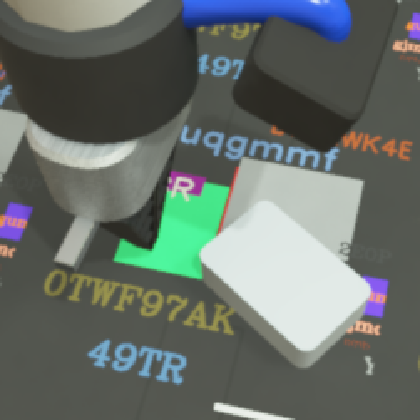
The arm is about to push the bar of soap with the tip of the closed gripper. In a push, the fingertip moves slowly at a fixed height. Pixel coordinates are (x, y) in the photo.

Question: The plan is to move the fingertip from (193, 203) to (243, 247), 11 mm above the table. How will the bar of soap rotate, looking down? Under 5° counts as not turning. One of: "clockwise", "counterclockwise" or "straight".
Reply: straight
